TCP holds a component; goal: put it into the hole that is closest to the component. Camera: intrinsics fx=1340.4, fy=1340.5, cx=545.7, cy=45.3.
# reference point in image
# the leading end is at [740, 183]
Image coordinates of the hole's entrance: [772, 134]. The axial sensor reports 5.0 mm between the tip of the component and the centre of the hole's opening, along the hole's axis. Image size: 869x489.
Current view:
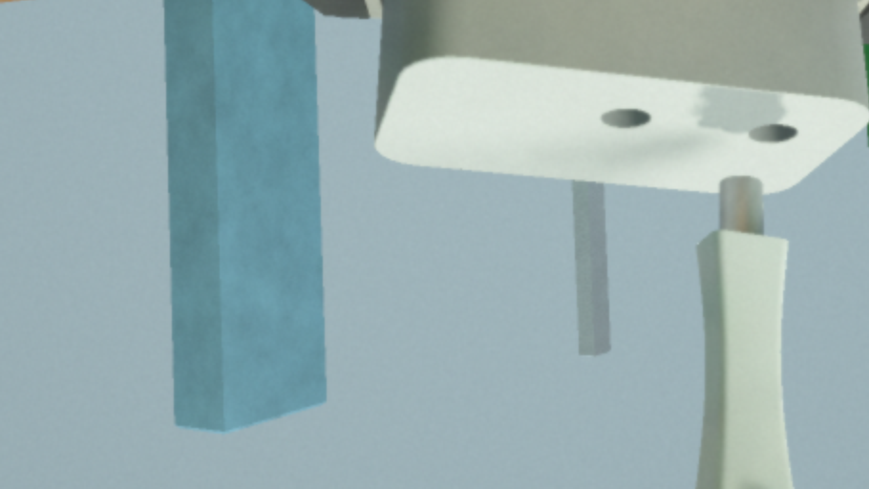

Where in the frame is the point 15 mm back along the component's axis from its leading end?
[742, 349]
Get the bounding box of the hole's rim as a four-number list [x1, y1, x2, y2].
[748, 124, 797, 143]
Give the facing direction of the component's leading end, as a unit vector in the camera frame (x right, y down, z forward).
[0.06, -0.89, 0.46]
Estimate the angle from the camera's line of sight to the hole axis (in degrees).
68°
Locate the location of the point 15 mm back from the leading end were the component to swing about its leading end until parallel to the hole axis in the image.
[752, 350]
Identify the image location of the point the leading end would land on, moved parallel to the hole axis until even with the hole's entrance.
[737, 131]
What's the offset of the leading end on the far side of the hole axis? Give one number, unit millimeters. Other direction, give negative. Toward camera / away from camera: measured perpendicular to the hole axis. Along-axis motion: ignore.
-1.3
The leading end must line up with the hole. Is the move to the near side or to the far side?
Far side
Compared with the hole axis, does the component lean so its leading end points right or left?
Right
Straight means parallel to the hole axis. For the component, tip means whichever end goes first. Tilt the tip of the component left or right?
Left
